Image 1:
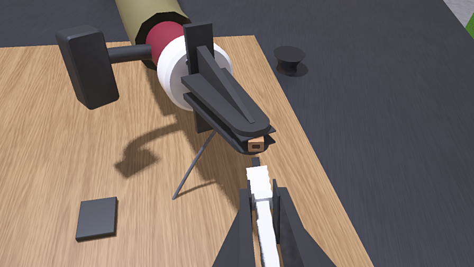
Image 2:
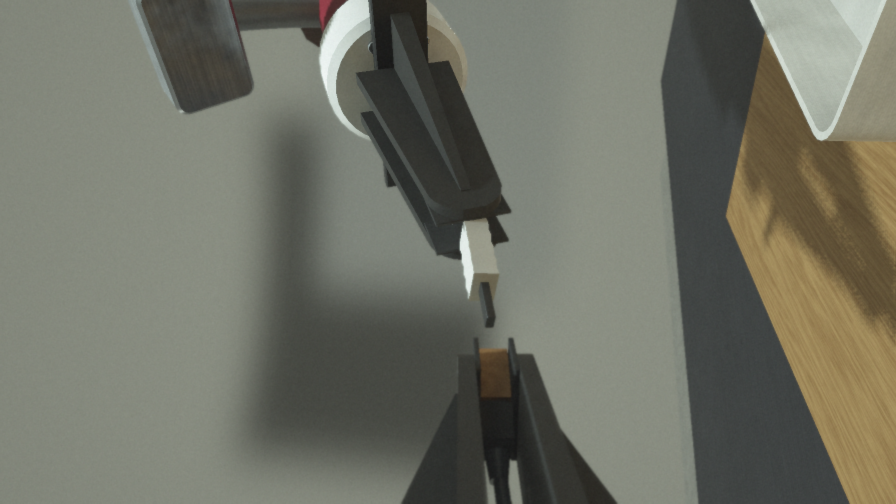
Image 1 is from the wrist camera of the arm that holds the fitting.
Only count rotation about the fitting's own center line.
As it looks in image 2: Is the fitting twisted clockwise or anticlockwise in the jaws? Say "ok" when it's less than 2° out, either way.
clockwise

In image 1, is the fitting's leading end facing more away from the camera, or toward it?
away
